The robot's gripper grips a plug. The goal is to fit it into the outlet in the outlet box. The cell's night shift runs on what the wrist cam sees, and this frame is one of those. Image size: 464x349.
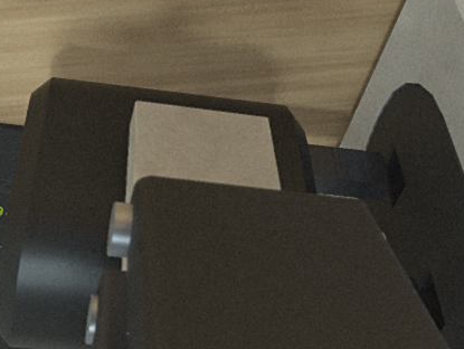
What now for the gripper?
It's lined up and straight, so guide it straight in.
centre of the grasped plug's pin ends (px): [399, 237]
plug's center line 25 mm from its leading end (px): [235, 220]
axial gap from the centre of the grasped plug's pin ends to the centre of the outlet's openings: 1.6 mm
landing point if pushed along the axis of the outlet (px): [410, 238]
